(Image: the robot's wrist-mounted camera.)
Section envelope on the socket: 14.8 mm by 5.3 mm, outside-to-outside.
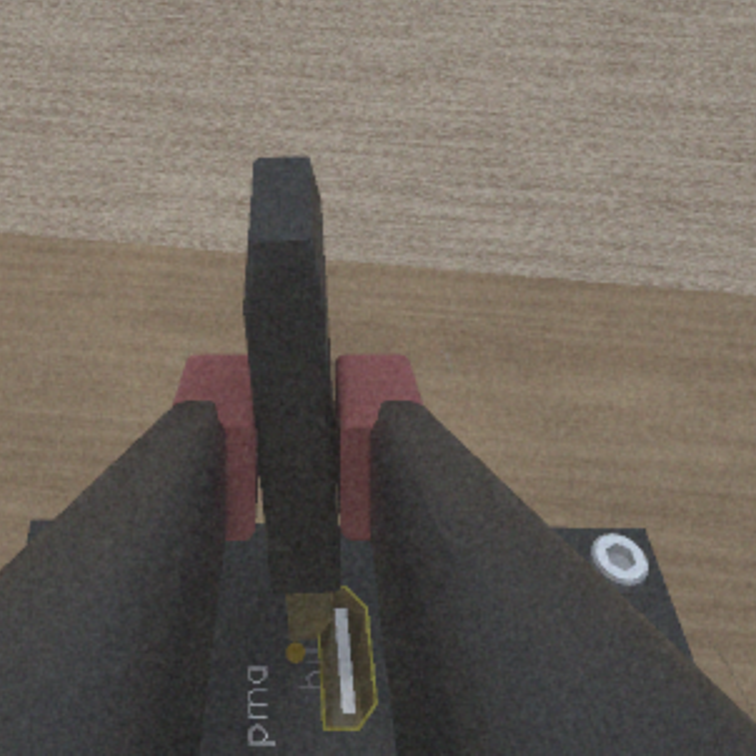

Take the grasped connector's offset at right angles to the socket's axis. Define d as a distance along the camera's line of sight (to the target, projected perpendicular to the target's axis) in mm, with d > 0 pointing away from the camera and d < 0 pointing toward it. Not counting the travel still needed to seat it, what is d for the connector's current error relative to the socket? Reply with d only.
4.0

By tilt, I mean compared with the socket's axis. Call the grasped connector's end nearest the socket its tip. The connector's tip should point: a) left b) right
a

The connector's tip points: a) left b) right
b

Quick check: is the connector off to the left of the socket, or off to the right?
It's off to the left.

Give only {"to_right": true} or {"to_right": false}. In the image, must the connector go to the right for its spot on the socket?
{"to_right": true}

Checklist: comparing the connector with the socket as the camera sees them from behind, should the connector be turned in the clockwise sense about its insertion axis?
No

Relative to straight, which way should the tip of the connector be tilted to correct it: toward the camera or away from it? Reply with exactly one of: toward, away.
away

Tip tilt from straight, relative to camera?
2.7° toward the camera.
